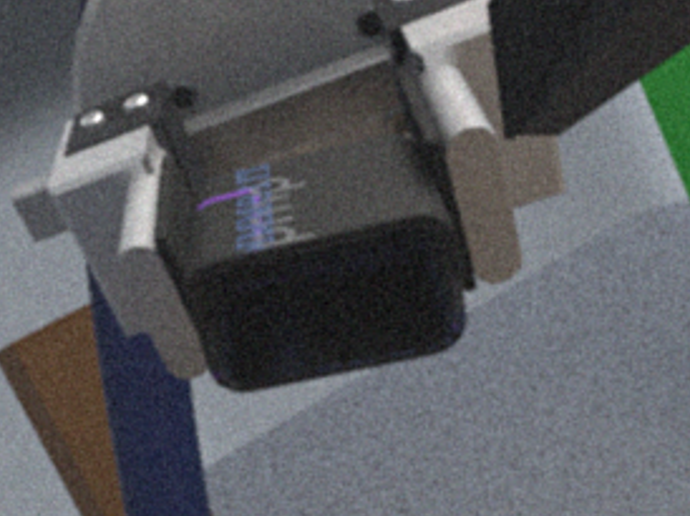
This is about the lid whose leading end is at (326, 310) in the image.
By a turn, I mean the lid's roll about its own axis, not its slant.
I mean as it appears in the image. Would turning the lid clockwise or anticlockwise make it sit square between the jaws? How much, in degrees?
Anticlockwise, 6°
